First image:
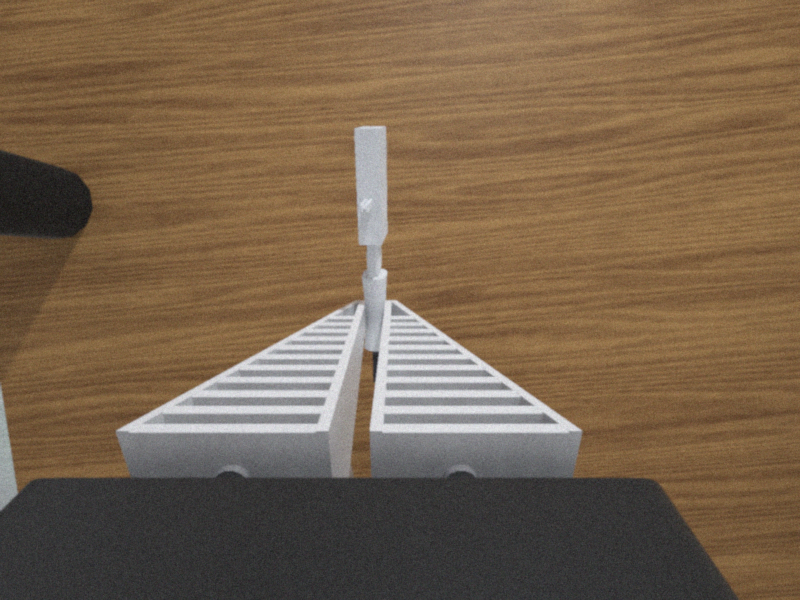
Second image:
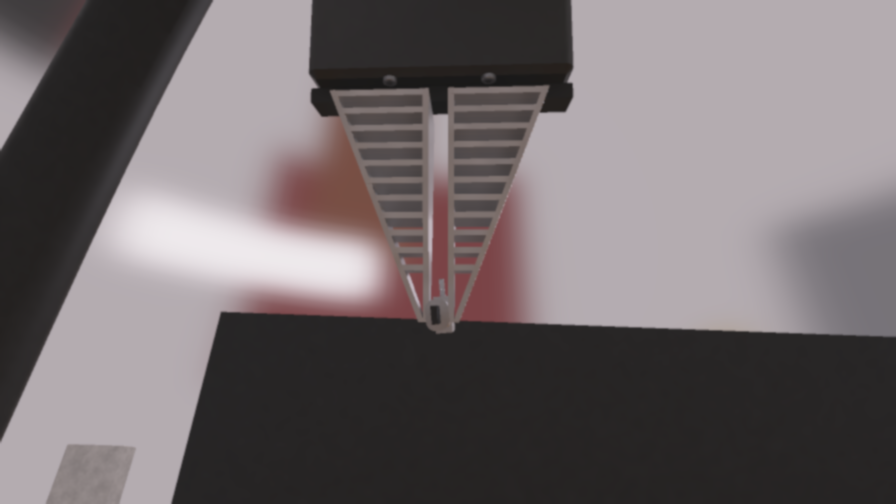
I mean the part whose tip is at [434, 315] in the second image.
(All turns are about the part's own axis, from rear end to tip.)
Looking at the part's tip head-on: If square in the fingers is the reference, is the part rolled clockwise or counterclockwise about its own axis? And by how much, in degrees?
counterclockwise, 5°

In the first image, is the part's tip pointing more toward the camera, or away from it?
away
